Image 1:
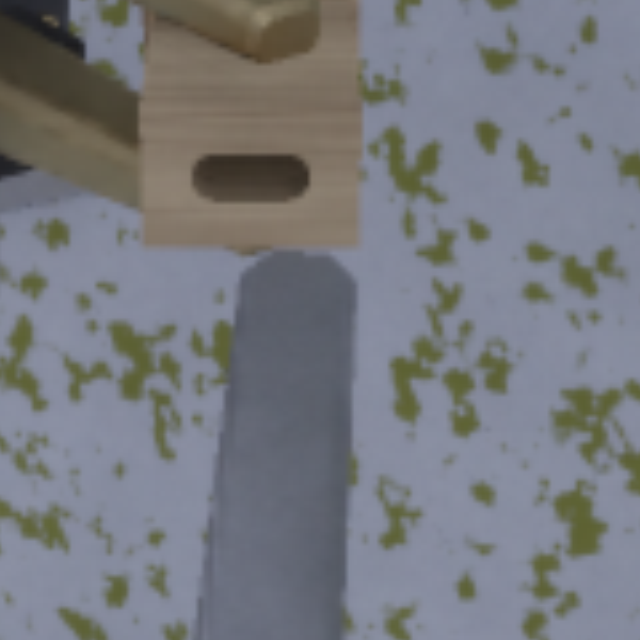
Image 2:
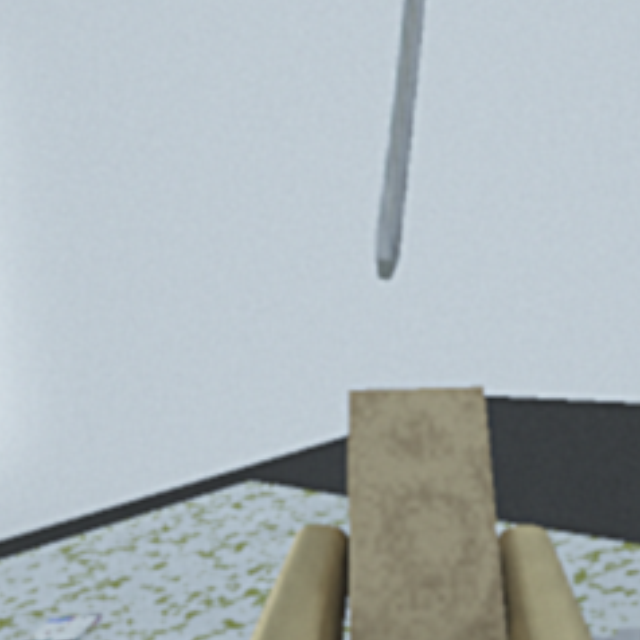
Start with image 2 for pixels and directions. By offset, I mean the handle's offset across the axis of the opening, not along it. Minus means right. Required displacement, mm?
-2.7 mm
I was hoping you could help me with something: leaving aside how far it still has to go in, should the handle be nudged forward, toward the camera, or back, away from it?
forward
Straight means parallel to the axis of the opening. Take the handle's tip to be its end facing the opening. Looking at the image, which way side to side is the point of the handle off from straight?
Left
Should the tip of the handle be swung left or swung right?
It should be swung right.
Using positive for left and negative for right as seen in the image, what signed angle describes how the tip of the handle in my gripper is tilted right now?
7°
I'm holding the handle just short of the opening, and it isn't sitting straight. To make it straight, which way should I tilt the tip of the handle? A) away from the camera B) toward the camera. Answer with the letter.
B
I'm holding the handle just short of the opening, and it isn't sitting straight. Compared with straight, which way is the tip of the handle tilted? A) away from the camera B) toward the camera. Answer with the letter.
A
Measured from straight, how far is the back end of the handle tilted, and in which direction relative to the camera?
3°, toward the camera
